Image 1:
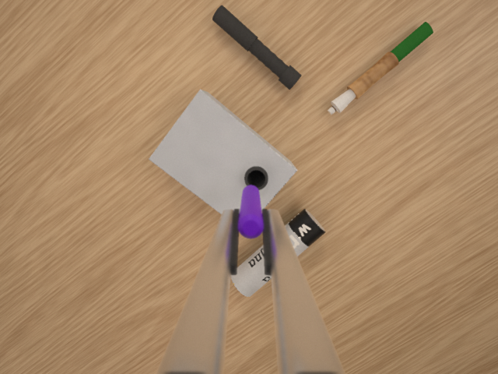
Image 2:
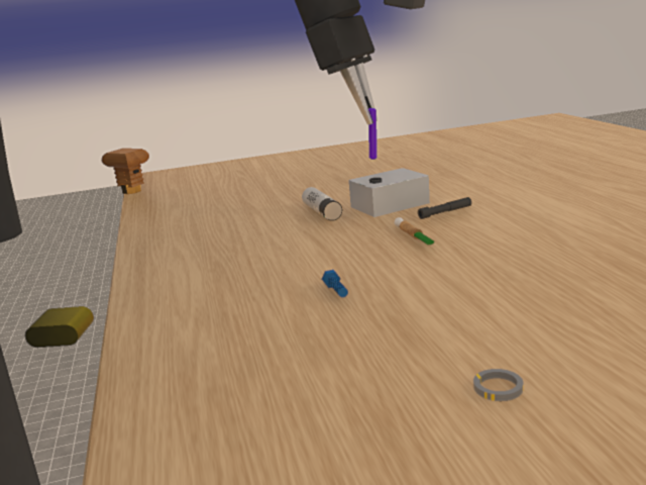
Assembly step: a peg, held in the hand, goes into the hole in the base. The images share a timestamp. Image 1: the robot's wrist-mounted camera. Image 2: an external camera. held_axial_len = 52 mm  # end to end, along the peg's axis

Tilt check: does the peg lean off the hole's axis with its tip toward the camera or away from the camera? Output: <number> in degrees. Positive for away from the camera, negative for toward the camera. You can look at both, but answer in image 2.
1
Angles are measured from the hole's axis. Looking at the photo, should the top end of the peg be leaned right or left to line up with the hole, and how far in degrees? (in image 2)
Left, 3°
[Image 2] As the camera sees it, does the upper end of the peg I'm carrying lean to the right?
Yes
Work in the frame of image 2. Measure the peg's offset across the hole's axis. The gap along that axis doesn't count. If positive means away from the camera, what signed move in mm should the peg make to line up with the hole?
-3.7 mm
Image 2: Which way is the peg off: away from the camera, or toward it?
away
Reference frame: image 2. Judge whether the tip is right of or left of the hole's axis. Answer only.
left
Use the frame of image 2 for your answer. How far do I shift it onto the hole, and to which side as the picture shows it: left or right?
1.0 mm to the right
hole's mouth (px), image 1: (256, 179)
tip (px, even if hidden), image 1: (250, 192)
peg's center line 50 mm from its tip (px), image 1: (250, 225)
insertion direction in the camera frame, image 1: [0.00, -0.25, 0.97]
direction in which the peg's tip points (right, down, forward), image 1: [0.00, -0.20, 0.98]
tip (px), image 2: (373, 158)
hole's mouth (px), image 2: (375, 178)
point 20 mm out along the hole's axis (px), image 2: (374, 160)
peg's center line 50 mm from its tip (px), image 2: (372, 110)
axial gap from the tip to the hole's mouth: 2.04 cm
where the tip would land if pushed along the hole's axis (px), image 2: (374, 177)
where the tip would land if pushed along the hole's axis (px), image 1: (250, 183)
